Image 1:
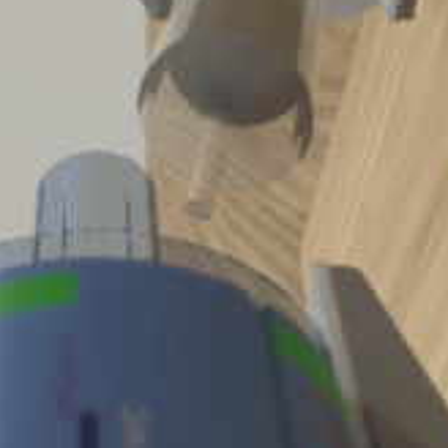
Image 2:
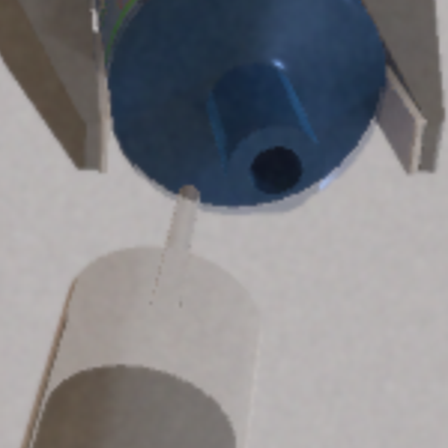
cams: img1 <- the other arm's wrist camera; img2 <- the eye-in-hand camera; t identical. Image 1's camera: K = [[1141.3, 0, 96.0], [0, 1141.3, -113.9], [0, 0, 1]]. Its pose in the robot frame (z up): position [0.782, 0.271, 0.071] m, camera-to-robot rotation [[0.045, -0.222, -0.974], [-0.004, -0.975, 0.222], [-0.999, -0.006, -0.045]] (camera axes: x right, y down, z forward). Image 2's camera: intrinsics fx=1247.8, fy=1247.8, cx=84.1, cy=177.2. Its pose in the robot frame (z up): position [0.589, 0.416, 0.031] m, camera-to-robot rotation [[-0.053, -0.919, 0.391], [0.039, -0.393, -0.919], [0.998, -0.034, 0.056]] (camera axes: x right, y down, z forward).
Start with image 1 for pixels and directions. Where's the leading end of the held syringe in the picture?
[199, 210]
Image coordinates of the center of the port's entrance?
[96, 197]
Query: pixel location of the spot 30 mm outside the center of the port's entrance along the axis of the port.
[96, 38]
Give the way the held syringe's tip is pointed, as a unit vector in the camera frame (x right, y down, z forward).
[-0.22, 0.26, -0.94]
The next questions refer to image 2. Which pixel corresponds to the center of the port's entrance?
[276, 170]
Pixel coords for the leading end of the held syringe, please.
[189, 193]
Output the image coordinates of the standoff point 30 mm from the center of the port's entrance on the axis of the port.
[320, 290]
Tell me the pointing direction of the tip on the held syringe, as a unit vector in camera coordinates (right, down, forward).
[0.20, -0.61, 0.77]
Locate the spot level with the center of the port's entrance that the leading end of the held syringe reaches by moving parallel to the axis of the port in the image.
[188, 190]
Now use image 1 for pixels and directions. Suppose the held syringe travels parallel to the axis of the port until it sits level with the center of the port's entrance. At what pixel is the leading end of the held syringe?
[200, 217]
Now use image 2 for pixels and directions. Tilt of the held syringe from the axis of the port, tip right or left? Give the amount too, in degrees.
Right, 16°
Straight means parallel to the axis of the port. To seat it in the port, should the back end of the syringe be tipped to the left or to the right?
right
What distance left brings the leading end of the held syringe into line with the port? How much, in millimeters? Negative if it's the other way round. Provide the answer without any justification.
-11.8
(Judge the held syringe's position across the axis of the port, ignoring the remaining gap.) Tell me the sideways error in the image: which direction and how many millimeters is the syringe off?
Left, 11.8 mm
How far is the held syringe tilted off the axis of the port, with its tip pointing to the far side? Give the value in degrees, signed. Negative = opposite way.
-7
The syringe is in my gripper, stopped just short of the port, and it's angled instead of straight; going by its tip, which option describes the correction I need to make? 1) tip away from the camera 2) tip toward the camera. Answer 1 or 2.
1
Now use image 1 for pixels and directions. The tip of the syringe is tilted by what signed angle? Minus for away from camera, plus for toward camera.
+13°
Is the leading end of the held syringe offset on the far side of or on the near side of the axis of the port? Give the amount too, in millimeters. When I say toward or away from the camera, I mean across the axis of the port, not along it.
Far side, 3.7 mm
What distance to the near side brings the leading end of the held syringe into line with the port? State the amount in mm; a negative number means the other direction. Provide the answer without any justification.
3.7
